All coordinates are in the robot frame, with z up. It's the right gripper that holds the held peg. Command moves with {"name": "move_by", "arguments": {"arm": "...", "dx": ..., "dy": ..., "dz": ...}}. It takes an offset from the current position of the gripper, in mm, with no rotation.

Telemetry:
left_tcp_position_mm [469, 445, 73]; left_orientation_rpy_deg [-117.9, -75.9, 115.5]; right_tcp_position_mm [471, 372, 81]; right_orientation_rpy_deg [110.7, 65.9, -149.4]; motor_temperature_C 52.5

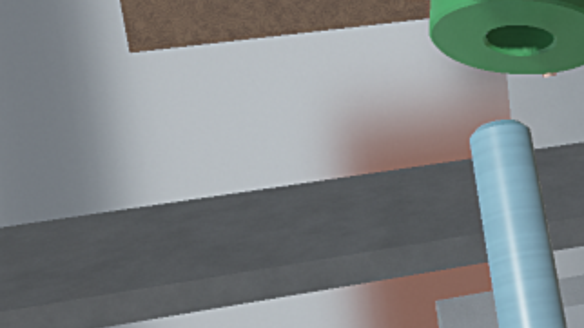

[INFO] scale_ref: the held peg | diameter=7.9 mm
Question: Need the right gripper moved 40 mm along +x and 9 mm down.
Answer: {"name": "move_by", "arguments": {"arm": "right", "dx": 40, "dy": 0, "dz": -9}}
